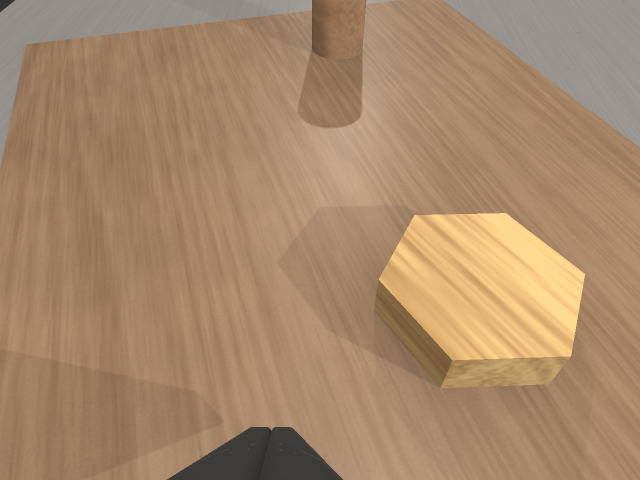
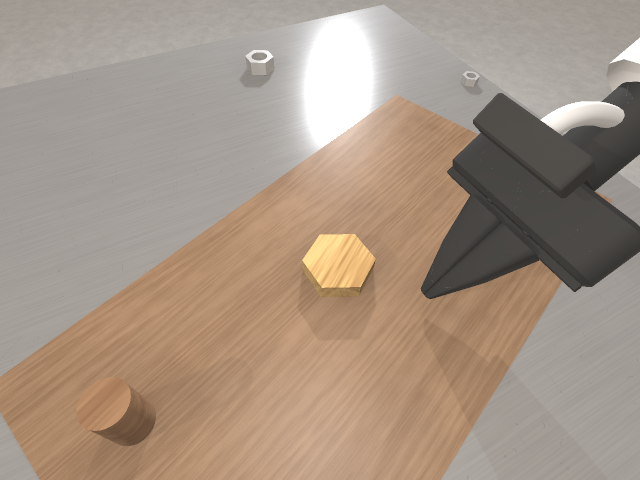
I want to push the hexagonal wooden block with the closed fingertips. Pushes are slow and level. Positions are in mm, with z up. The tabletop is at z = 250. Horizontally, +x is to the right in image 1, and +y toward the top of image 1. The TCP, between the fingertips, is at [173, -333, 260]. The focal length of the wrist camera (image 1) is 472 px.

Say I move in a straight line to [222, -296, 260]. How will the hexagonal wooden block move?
It slides along with almost no turn.
